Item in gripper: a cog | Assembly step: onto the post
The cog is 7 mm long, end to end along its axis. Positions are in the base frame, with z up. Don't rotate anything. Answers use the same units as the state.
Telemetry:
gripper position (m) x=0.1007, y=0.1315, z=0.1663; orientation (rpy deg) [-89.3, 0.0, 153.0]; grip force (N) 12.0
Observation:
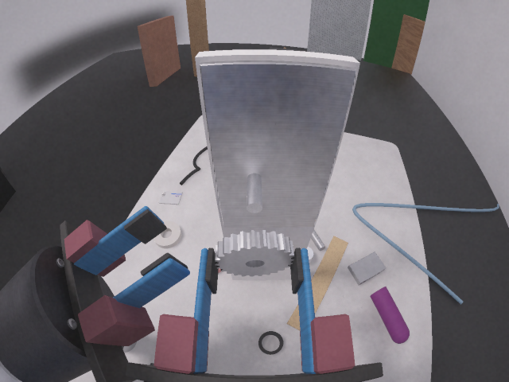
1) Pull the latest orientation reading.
[-89.3, 0.0, 153.0]
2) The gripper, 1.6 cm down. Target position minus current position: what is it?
x=0.0000, y=0.0000, z=-0.0160
